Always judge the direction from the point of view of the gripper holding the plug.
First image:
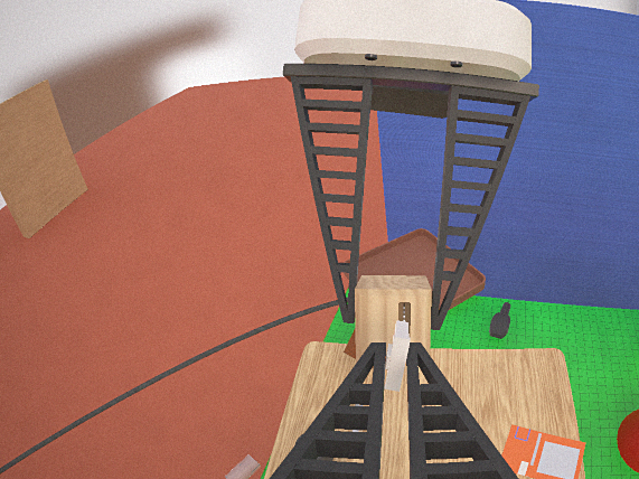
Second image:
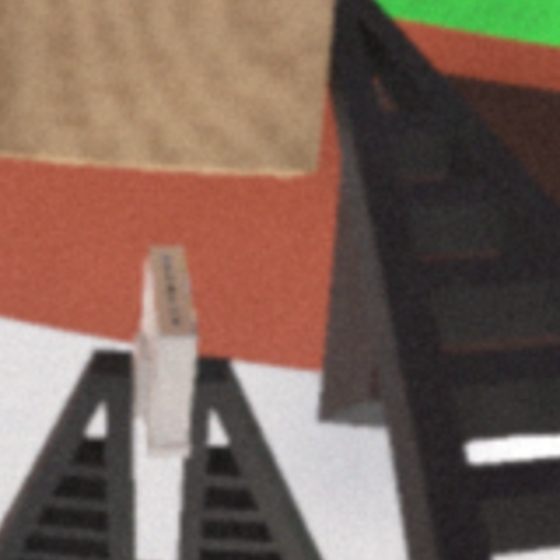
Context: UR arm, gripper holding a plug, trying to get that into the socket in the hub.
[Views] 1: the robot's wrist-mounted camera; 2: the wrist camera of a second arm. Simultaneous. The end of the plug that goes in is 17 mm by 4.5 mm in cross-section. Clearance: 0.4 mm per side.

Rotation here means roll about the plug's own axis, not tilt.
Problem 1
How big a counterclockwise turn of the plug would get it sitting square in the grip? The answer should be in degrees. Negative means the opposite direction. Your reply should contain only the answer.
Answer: 10
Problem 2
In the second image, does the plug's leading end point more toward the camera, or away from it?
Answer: toward
